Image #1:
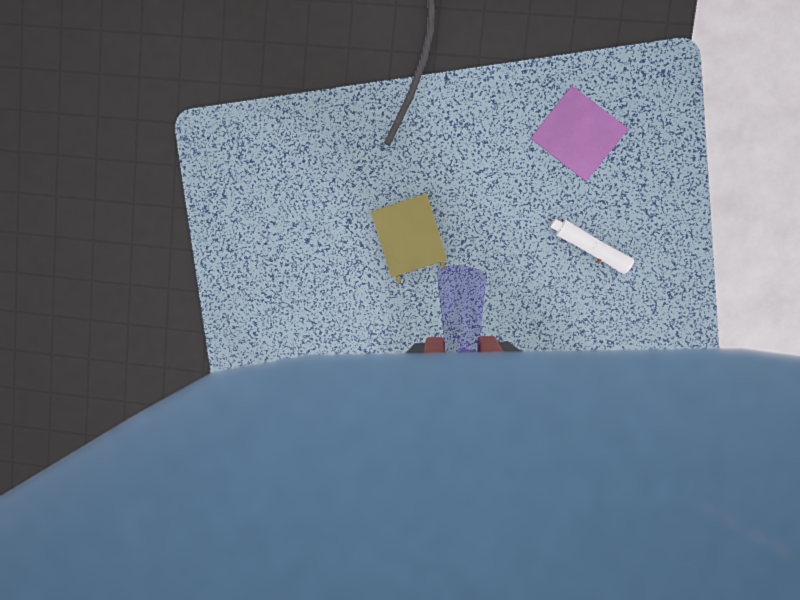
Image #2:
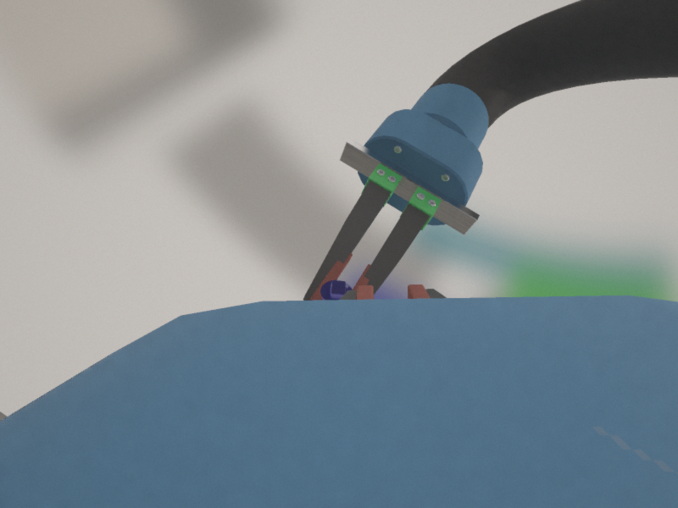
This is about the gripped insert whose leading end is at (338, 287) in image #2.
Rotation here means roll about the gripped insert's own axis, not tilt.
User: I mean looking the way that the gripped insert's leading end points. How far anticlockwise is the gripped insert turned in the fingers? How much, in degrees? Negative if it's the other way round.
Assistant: -28
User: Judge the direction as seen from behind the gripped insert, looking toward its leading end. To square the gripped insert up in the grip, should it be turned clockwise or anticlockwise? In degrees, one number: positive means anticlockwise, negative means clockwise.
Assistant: 28
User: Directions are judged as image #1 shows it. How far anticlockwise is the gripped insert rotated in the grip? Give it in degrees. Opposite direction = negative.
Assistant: -28
